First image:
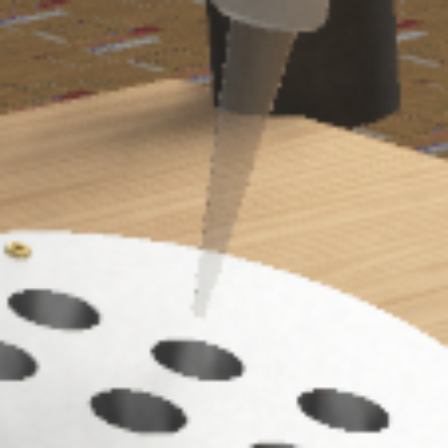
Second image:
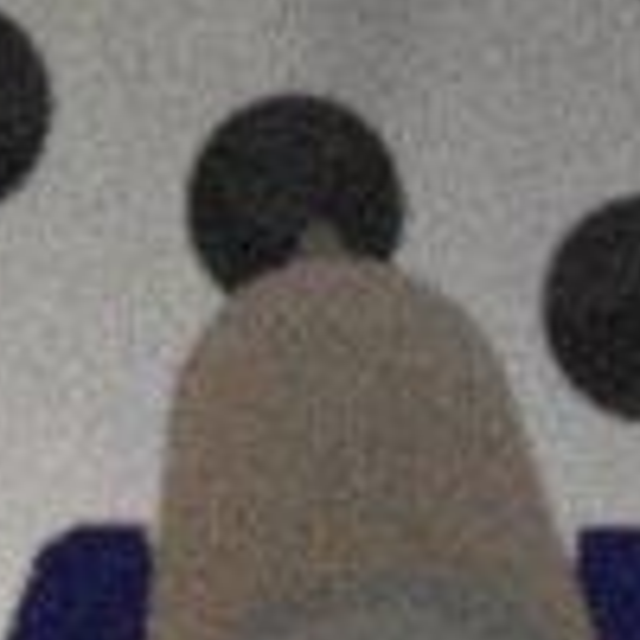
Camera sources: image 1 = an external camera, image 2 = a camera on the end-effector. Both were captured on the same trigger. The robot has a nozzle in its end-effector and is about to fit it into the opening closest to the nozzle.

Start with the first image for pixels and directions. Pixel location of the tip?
[198, 315]
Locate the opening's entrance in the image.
[198, 359]
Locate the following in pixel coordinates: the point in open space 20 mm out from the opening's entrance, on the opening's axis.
[225, 238]
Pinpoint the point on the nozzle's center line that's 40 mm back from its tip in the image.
[255, 61]
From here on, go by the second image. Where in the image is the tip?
[318, 238]
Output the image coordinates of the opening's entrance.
[294, 207]
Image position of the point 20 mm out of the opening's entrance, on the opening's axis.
[300, 248]
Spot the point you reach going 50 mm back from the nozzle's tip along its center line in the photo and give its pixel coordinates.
[343, 452]
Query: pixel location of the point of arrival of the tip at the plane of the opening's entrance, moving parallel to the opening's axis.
[316, 225]
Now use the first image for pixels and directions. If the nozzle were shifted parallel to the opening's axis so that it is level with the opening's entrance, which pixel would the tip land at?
[189, 354]
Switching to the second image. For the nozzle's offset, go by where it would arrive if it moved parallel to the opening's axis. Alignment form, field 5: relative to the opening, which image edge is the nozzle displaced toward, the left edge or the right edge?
Right edge
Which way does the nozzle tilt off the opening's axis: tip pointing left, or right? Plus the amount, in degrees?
0 deg
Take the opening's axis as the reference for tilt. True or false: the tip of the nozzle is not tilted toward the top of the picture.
False
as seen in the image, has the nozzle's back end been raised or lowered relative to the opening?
it's been lowered.
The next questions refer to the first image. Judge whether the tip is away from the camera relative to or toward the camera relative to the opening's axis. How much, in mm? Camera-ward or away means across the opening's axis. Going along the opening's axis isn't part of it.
Away, 1.1 mm
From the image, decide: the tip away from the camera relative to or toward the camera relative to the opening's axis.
Away
